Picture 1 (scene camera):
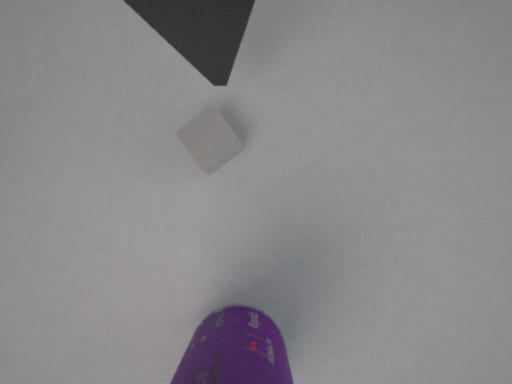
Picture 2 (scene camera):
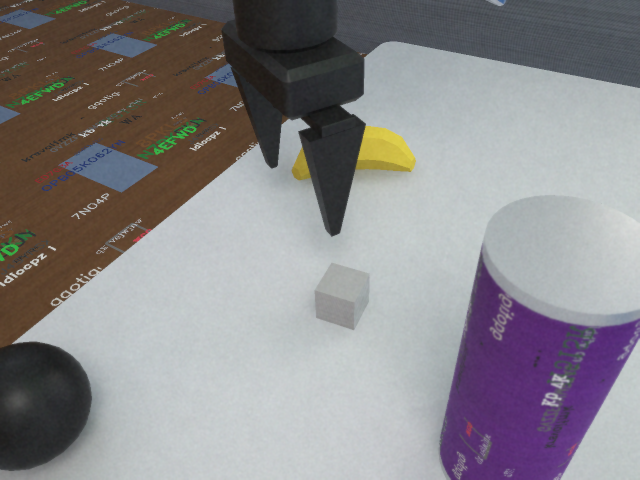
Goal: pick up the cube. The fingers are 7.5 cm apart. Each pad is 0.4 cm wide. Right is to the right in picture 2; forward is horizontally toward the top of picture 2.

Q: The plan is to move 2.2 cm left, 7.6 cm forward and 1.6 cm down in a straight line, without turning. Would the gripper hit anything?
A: No
